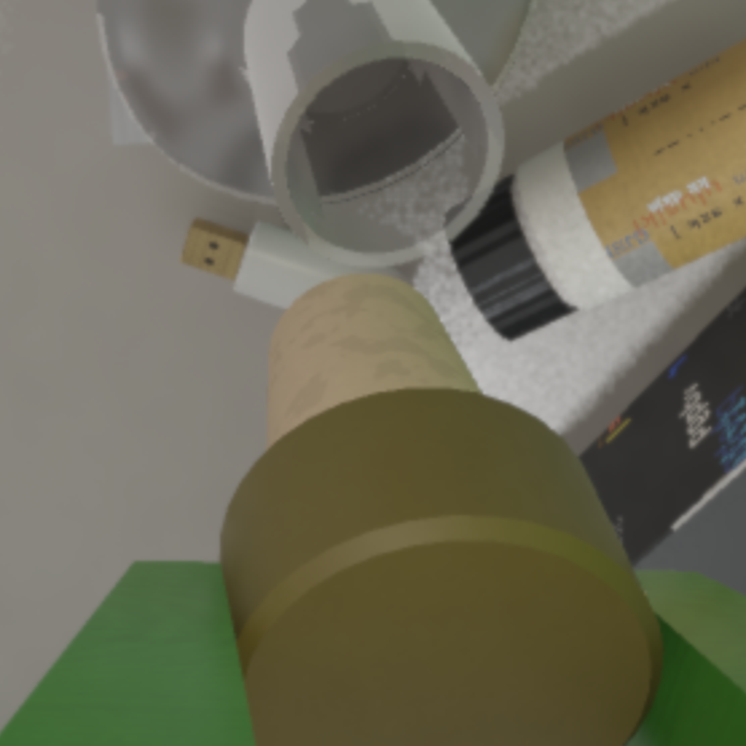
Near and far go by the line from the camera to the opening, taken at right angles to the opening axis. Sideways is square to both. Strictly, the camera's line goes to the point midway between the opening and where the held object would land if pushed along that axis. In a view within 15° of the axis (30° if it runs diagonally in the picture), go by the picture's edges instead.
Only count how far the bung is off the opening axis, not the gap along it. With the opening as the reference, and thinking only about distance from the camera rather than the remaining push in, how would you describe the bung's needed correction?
Closer to the camera
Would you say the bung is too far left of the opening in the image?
Yes
